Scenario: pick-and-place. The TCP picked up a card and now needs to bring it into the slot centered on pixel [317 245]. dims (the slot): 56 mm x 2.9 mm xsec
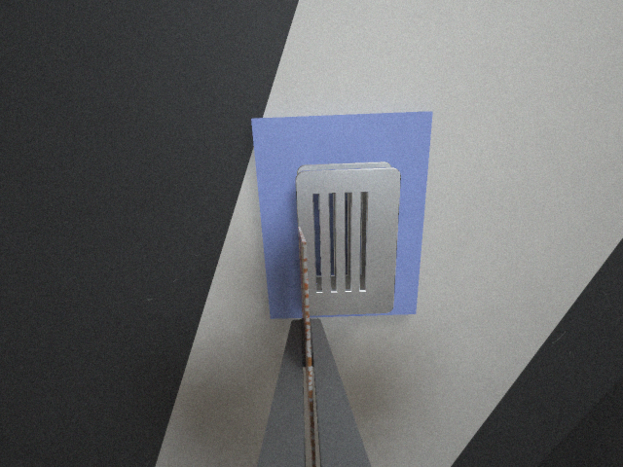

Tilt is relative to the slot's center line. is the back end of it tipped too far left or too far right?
right
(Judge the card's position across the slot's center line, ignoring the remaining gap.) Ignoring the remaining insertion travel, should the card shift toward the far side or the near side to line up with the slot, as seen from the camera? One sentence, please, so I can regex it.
It should shift toward the near side.
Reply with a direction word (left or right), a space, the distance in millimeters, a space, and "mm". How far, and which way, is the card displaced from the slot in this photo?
left 8 mm
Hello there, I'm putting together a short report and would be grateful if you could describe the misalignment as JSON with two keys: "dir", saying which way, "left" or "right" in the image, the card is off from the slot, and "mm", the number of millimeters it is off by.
{"dir": "left", "mm": 8}
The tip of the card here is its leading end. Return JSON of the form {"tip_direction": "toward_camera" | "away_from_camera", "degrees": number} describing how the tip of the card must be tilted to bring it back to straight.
{"tip_direction": "toward_camera", "degrees": 17}
